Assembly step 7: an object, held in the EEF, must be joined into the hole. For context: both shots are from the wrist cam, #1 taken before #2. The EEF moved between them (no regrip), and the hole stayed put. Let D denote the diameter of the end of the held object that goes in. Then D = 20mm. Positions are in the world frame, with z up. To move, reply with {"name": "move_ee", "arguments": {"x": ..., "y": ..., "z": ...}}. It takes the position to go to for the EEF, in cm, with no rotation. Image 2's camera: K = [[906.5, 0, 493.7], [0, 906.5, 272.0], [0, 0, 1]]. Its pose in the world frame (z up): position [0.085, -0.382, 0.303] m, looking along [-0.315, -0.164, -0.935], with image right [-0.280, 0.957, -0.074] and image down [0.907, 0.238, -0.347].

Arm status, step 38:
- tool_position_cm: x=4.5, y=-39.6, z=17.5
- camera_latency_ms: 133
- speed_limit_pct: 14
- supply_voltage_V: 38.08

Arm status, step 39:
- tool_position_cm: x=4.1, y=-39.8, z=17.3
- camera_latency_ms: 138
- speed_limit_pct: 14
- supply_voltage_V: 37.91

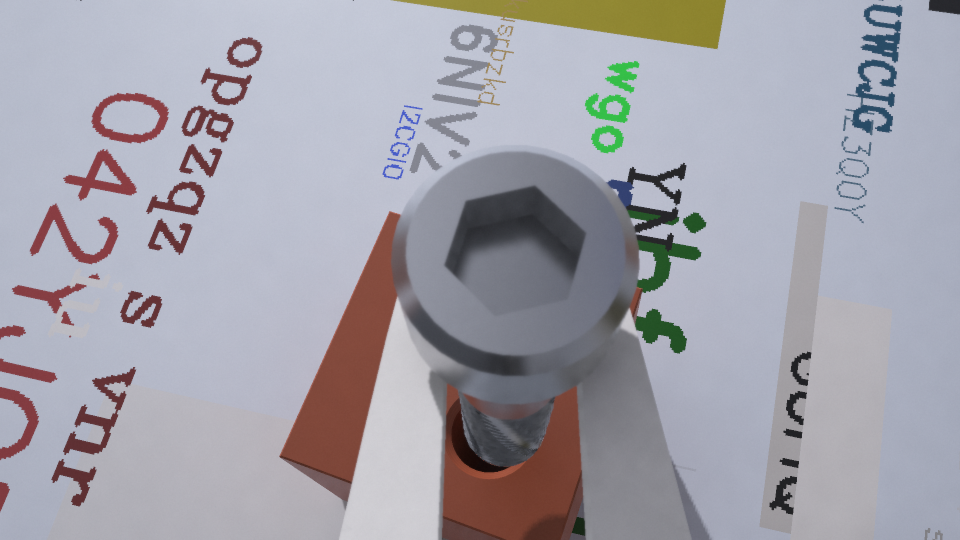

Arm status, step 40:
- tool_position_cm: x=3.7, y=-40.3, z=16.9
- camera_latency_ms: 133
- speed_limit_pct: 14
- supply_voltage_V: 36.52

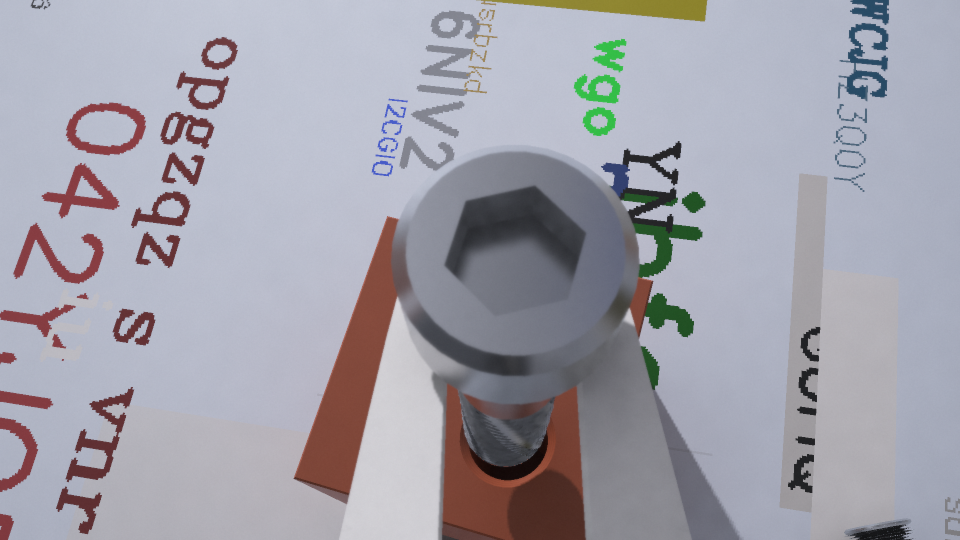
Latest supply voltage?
36.52 V
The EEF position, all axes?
x=3.7, y=-40.3, z=16.9
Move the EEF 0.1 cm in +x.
{"name": "move_ee", "arguments": {"x": 3.8, "y": -40.3, "z": 16.9}}
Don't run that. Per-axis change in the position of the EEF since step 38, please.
x=-0.8, y=-0.7, z=-0.6
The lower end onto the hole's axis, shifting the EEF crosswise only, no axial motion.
{"name": "move_ee", "arguments": {"x": 3.8, "y": -40.3, "z": 16.9}}
